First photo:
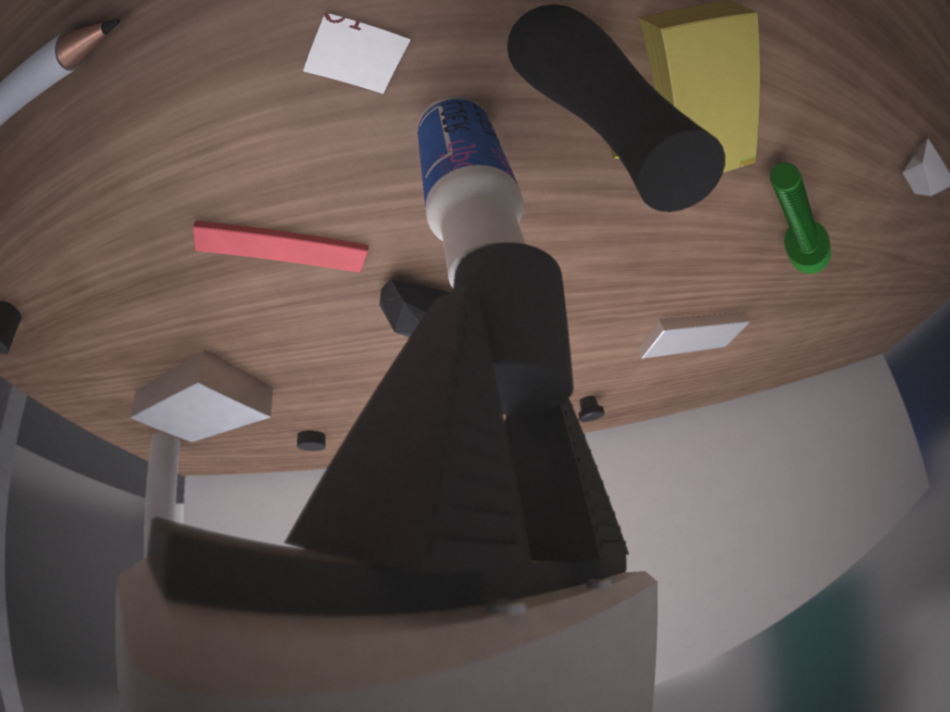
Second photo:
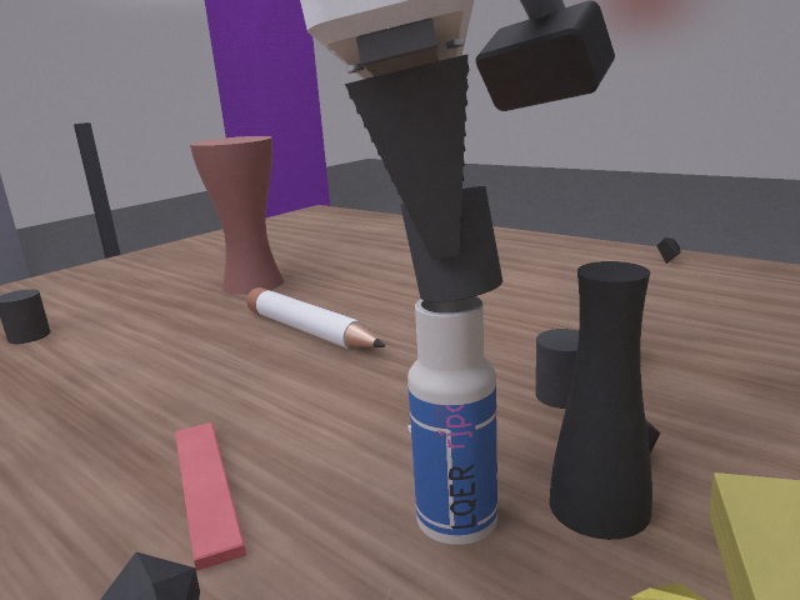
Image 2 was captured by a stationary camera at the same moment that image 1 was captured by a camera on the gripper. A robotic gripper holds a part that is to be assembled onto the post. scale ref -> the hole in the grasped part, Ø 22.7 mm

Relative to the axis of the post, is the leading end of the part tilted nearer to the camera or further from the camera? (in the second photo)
Nearer
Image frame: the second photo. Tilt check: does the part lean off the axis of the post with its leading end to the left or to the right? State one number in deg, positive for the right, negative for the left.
9
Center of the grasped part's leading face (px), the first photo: (508,279)
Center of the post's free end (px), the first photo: (491,274)
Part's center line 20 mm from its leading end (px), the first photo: (509,350)
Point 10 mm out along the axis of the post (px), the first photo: (498,304)
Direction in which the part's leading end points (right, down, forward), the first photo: [0.04, -0.88, 0.47]
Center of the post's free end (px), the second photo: (448,303)
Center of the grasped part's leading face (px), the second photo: (461,289)
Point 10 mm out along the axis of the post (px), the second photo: (447,273)
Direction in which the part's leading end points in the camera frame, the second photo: [0.21, 0.95, 0.23]
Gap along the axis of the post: 4 mm
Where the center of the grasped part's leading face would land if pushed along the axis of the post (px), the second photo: (461,302)
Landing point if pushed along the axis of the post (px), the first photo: (504,266)
